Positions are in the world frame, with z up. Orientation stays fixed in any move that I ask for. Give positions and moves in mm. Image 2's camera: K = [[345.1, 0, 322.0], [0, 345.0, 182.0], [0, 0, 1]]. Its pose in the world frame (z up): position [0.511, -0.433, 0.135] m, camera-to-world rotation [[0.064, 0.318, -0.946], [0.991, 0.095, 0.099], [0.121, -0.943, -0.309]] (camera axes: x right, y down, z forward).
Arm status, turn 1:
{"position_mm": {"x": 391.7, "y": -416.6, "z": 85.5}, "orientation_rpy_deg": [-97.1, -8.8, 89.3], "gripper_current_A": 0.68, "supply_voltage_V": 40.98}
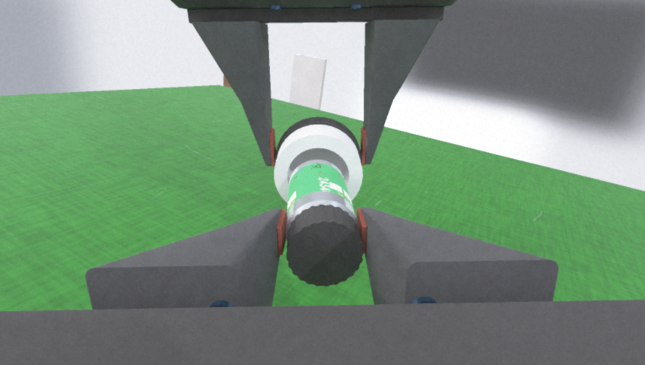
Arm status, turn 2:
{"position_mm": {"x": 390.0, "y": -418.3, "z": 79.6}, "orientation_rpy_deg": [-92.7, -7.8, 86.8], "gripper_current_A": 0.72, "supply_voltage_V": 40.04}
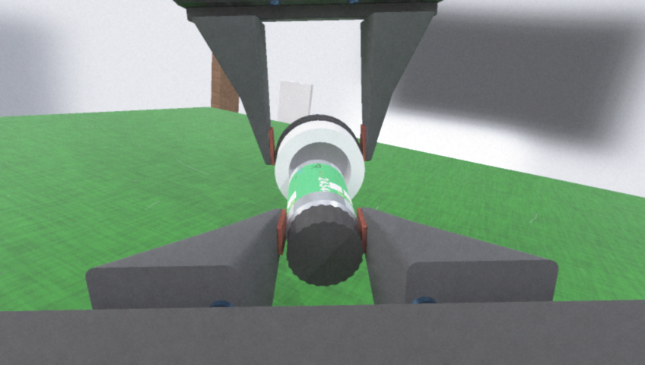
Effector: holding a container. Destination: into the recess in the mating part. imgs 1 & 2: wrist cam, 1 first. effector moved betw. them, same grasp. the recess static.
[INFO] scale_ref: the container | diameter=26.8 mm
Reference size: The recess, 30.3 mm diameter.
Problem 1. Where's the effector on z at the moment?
79.6
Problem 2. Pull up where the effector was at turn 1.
{"x": 391.7, "y": -416.6, "z": 85.5}
